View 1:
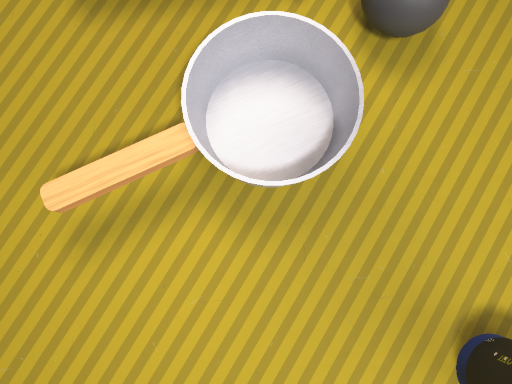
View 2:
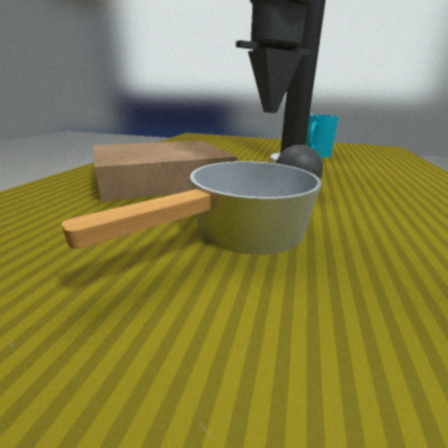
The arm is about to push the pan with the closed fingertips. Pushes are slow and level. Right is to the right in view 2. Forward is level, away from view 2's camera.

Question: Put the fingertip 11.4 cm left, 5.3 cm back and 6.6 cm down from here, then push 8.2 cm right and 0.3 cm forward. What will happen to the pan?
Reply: It slides, and turns clockwise by about 25° (seen from above).
